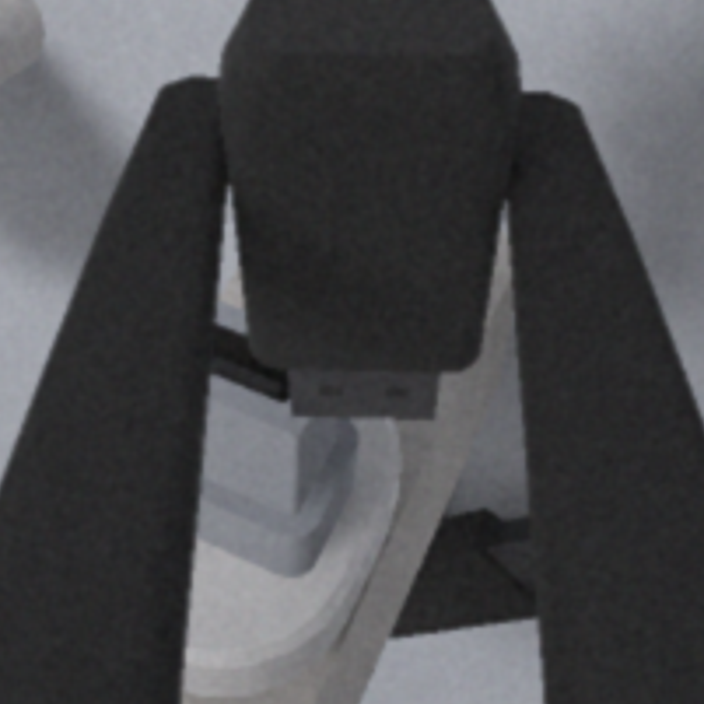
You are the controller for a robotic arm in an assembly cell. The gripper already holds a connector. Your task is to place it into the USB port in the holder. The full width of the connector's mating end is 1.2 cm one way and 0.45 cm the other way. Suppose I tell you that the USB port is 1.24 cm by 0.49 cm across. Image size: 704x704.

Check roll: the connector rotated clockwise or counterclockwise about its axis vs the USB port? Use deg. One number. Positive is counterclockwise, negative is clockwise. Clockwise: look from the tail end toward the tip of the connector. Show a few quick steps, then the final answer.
Across its tip, its midline runs from [291, 392] to [435, 395]
Matched to the USB port, that would run from [298, 366] to [430, 422]
So it's rolled about 23° counterclockwise
Final answer: +23
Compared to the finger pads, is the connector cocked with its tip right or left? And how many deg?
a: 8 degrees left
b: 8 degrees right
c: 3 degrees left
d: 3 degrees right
d
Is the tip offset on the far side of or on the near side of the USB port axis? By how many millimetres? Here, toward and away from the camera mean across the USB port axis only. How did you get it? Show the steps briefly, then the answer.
Tip at [363, 394], USB port at [233, 356]
Gap along the axis ≈ 0.8 mm
Pushed straight in, it lands at [362, 399]
Its miss has a component of 36.9 px to the near side
Scale that way ≈ 9.97 px/mm
Offset = 36.9 / 9.97 = 3.7 mm
Final answer: 3.7 mm to the near side
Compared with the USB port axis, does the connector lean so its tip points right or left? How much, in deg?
3 degrees right
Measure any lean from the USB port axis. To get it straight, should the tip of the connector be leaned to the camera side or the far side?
Lean it 10° to the camera side.
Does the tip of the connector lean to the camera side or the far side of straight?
It leans to the far side, by 10°.
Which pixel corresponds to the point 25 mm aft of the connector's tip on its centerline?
[365, 250]
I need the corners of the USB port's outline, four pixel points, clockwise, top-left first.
[183, 309], [310, 361], [286, 405], [156, 350]
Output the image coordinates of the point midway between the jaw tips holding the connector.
[367, 103]
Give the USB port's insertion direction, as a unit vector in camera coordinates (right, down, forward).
[-0.02, 0.74, 0.68]
